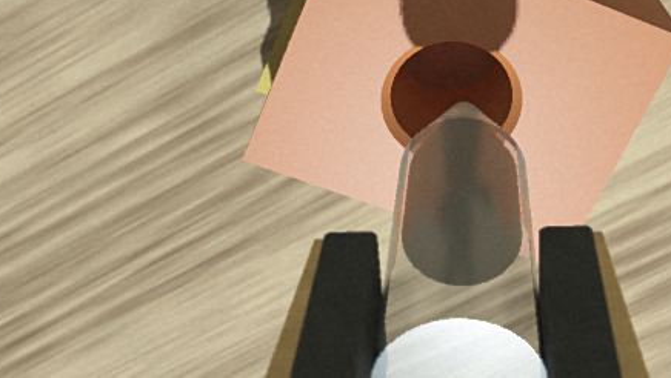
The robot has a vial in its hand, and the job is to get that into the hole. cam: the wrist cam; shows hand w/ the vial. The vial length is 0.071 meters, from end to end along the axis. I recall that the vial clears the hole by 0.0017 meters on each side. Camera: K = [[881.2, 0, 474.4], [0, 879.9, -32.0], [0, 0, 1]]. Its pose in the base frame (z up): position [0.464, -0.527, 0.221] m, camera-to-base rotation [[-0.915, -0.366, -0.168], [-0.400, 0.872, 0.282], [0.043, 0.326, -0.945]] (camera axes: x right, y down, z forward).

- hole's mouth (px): (451, 101)
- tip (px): (463, 114)
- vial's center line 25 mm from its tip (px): (462, 184)
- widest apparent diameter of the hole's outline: 124 px
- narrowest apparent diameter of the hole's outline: 110 px
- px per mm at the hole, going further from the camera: 4.1
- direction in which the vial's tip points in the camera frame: [0.00, -0.36, 0.93]
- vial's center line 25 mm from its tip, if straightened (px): (468, 180)
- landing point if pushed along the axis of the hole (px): (462, 95)
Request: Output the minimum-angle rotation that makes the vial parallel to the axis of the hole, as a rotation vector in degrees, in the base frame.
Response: [3, -1, 0]
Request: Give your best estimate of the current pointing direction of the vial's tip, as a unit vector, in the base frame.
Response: [-0.02, -0.05, -1.00]
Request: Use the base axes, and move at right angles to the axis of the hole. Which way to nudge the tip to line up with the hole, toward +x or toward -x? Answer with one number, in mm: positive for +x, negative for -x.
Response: 1.6
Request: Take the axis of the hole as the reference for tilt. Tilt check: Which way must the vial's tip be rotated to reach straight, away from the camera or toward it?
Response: The tip must be rotated 2° away from the camera.
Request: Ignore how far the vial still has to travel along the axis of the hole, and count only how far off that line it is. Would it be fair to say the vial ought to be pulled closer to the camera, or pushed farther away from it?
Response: pushed
